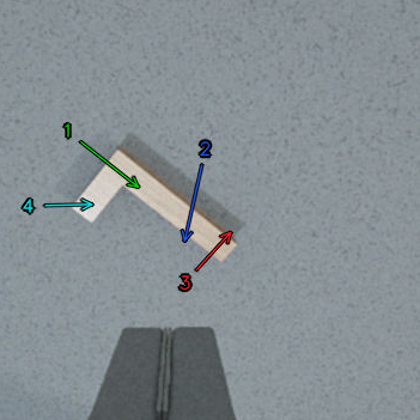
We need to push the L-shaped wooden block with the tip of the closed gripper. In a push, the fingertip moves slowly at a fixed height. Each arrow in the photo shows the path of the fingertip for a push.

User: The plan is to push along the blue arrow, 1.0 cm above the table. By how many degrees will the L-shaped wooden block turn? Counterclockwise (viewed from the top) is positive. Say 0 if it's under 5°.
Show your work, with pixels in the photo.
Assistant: The push goes from [201, 164] to [184, 240].
In the photo, it goes mostly down.
The center of mass is at [153, 201].
The push's line passes right of the center of mass.
Pushing down, right of the center of mass, turns it clockwise.
Answer: -32
